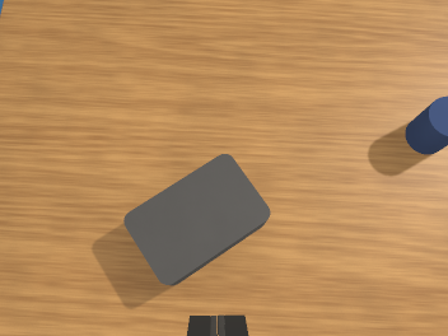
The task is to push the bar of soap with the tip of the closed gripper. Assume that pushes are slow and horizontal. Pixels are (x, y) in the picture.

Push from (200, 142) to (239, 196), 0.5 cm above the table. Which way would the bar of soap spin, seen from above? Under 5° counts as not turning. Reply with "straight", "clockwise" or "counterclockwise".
clockwise

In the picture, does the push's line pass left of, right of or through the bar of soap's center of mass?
Right of it

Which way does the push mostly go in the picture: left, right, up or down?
down
